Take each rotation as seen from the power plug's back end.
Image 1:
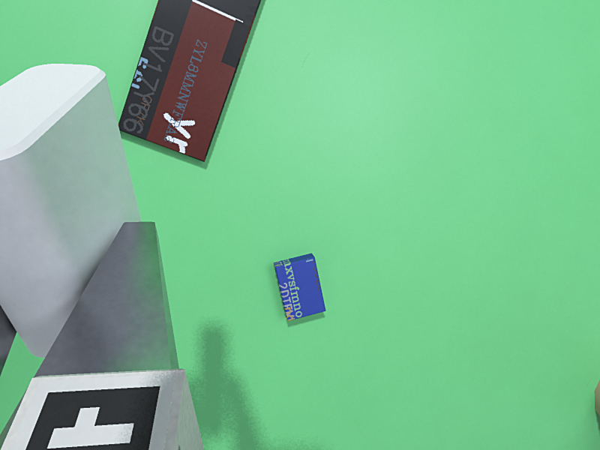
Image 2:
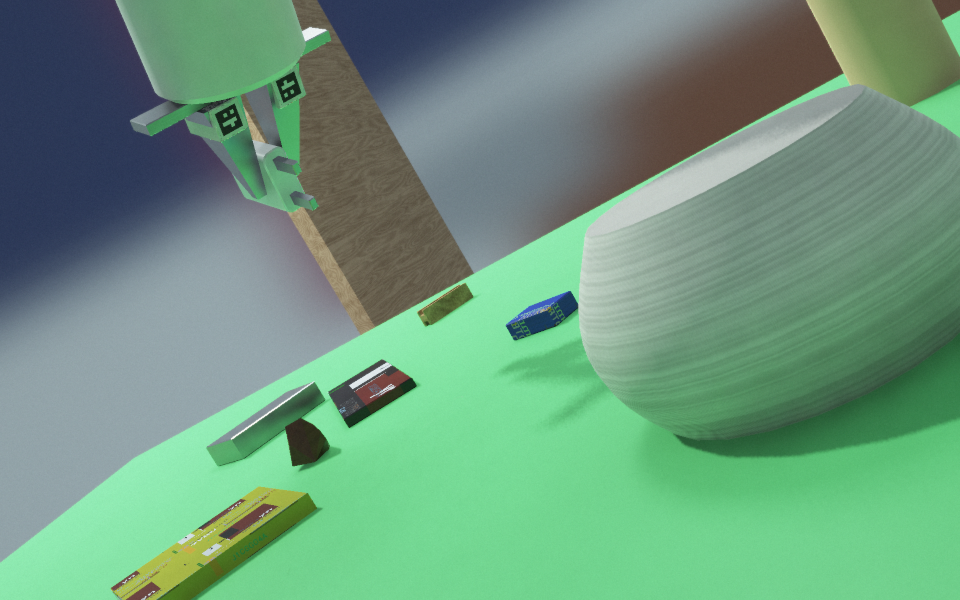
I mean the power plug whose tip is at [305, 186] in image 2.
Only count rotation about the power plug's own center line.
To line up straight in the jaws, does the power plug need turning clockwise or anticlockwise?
anticlockwise
